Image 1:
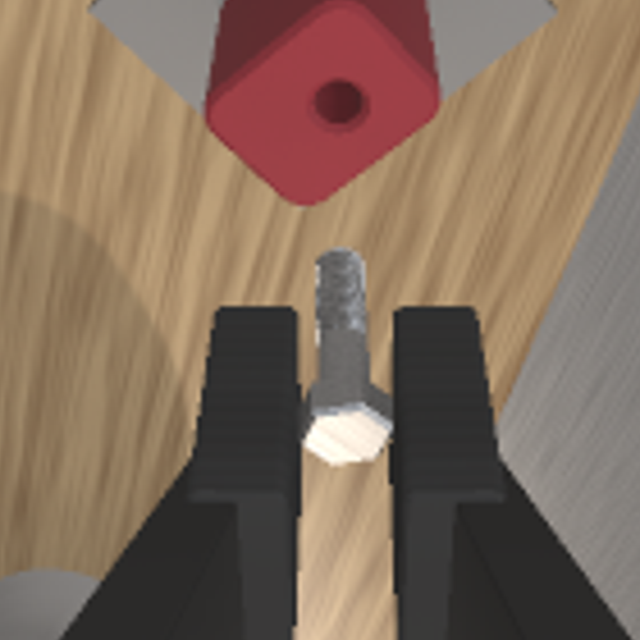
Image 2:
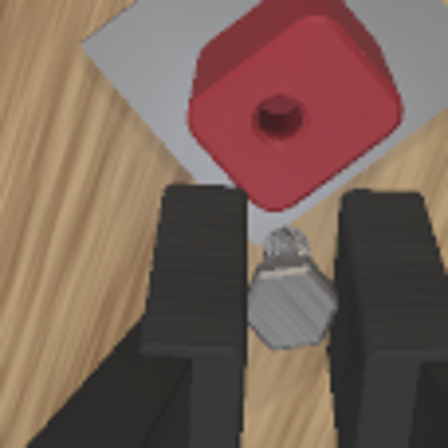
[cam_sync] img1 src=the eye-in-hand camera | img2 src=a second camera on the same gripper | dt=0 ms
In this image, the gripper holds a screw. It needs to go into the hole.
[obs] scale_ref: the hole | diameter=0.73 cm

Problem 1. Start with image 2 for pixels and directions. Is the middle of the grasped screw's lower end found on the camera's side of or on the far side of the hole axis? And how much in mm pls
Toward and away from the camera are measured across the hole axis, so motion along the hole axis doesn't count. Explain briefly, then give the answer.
Image 2: tip at (286, 247), hole at (280, 122)
Image 1: tip at (339, 264), hole at (338, 105)
Let g be the gap along the axis, d the offset away from image 2's camera, and s the offset to the right in image 2
s ≈ -0.2 mm
In image 2 it looks 16.5 mm out along the axis: 0.32 g + 0.95 d = 16.5
In image 1 it looks 18.8 mm out along the axis: 0.47 g - 0.88 d + 0.09 s = 18.8
Solving: g = 44.5 mm, d = 2.4 mm
Answer: 2.4 mm to the far side
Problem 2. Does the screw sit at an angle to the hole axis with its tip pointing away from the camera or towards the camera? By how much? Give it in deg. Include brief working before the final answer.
If it were straight, the screw would be seen about 25° from end-on
It's seen about 15° from end-on
Its rear end leans 25 - 15 = 10° towards the camera, so its tip points away from the camera
Answer: 10° away
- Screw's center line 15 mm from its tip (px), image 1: (343, 358)
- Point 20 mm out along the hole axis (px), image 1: (339, 175)
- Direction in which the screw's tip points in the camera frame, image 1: [-0.03, -0.70, 0.71]
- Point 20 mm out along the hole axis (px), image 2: (282, 164)
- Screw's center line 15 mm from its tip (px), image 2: (288, 280)
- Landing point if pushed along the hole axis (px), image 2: (280, 136)
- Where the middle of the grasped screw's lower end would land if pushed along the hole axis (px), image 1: (337, 90)
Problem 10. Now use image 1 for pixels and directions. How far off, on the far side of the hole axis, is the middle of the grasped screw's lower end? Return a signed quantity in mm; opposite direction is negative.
-2.5
